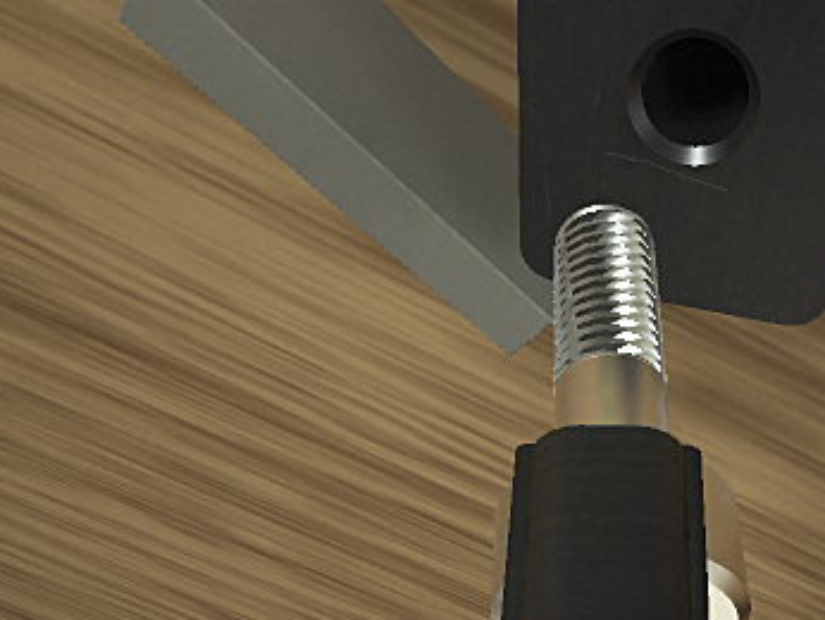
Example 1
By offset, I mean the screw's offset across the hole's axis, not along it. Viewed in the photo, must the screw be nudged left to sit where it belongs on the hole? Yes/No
No
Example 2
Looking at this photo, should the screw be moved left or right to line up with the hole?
It should be moved right.
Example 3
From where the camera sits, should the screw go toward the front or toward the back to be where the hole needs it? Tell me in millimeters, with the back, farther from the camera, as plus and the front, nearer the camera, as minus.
-15.8 mm
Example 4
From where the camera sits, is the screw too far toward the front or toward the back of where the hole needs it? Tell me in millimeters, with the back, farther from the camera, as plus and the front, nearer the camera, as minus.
+15.8 mm
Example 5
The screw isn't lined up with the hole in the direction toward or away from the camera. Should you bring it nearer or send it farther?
Nearer
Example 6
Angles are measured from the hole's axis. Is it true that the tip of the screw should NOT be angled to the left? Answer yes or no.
yes
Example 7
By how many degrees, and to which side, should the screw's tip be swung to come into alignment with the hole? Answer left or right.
15 degrees, right
